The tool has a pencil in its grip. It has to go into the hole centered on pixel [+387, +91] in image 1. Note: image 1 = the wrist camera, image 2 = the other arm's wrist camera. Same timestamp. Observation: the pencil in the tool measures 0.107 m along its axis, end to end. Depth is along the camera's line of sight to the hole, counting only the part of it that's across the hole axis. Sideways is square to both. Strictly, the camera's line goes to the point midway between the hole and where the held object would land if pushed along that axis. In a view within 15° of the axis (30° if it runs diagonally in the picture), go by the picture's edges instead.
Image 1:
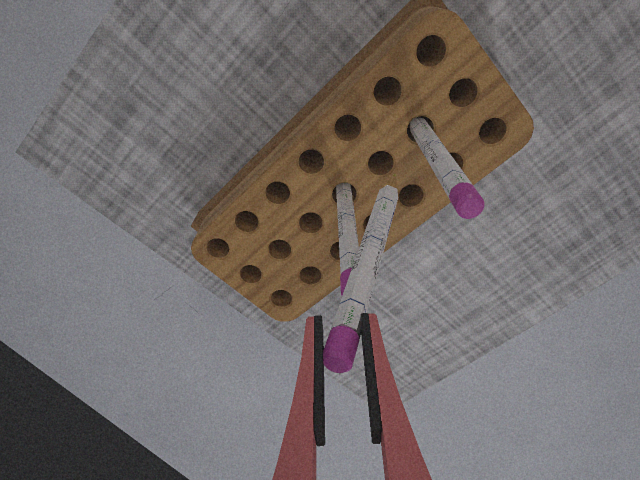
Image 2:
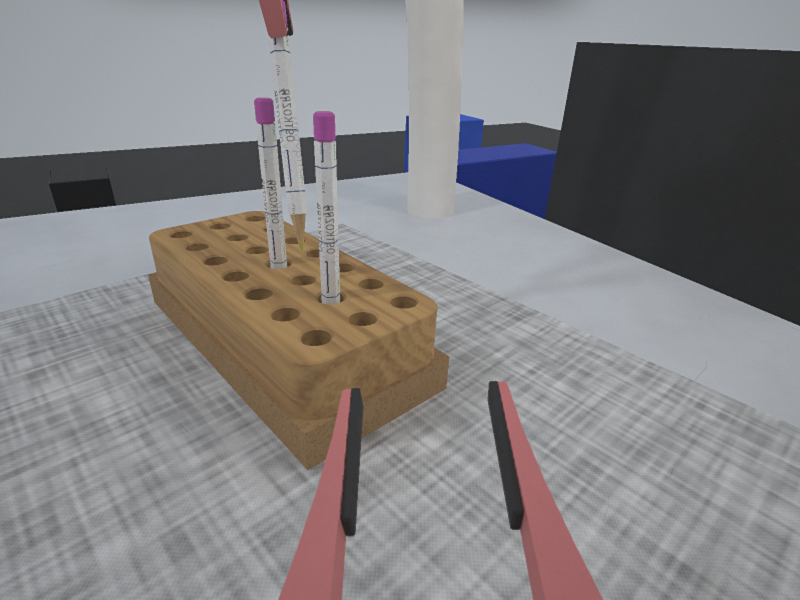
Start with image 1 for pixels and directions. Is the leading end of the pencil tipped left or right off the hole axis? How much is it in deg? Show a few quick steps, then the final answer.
Leading end at (394, 174)
50 mm back along its center line: (375, 238)
If it were straight, that would be at (414, 228)
The difference has a component of 40.6 px left
At about 2.84 px/mm, that's 40.6 / 2.84 = 14.3 mm
Its tail end leans asin(14.3 / 50) = 17° that way, so its leading end points right
=> 17° right
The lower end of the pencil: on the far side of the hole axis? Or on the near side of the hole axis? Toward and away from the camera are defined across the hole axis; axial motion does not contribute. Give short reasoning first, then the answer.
Image 1: leading end at (394, 174), hole at (387, 91)
Image 2: leading end at (302, 251), hole at (370, 282)
Let g be the gap along the axis, d the offset away from image 1's camera, and s the offset to the right in image 1
s ≈ -11.6 mm
In image 1 it looks 32.0 mm out along the axis: 0.24 g + 0.96 d + 0.11 s = 32.0
In image 2 it looks 14.2 mm out along the axis: 0.89 g - 0.17 d - 0.41 s = 14.2
Solving: g = 16.4 mm, d = 30.6 mm
=> far side
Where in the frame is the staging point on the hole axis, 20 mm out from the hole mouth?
(394, 102)
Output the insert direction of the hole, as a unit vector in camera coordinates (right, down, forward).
[0.01, -0.51, 0.86]
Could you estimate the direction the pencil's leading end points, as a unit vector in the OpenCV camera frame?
[0.28, -0.58, 0.77]
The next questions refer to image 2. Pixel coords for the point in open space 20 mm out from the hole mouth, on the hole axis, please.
(371, 244)
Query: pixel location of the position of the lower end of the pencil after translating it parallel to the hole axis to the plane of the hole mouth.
(304, 282)
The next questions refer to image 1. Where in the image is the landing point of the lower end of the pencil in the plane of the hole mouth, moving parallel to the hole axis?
(390, 161)
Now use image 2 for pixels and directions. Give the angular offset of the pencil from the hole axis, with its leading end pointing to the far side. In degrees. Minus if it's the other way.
-16
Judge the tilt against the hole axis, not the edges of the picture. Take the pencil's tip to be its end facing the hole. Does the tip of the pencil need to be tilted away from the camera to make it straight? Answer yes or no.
yes
